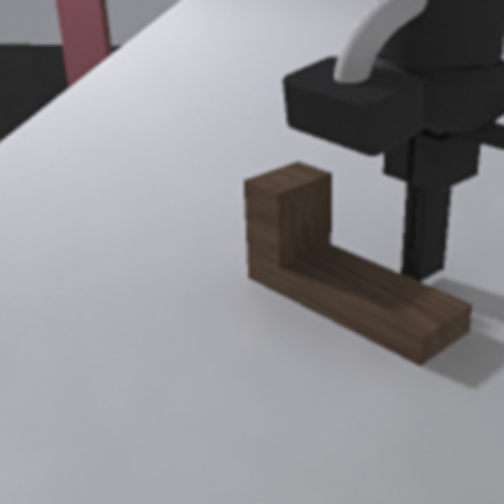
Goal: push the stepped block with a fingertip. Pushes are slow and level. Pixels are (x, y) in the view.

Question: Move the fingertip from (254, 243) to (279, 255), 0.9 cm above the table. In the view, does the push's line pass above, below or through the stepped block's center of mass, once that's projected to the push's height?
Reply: Through it

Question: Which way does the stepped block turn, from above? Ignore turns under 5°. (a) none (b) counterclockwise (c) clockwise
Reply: a
